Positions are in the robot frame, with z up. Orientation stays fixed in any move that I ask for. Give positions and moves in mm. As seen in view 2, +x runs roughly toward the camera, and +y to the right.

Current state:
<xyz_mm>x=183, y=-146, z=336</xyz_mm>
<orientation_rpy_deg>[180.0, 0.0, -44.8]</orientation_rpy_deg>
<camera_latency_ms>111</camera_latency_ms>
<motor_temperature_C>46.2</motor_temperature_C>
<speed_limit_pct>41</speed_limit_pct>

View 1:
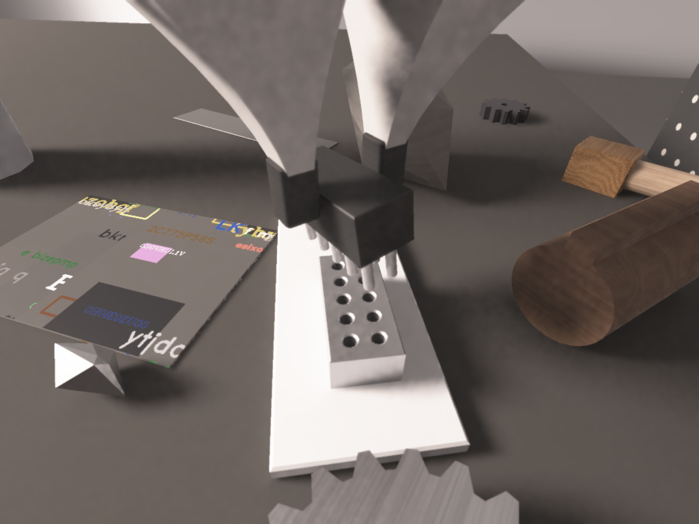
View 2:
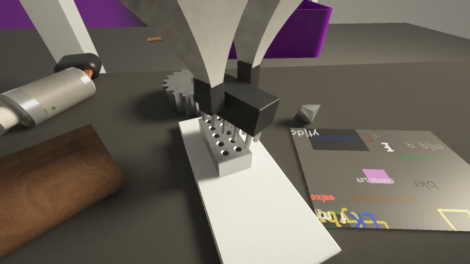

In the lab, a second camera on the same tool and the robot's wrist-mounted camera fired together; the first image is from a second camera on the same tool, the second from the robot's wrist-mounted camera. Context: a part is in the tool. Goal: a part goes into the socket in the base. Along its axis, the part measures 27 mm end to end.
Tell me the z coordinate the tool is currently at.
336 mm
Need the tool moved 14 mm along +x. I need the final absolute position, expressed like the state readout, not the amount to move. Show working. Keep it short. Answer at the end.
Now at x=183, y=-146, z=336
Move by x=14, y=0, z=0
x: 183 + 14 = 197
y: -146 + 0 = -146
z: 336 + 0 = 336
=> x=197, y=-146, z=336
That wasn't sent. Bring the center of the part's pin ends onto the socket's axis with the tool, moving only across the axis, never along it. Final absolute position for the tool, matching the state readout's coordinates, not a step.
x=175, y=-150, z=336
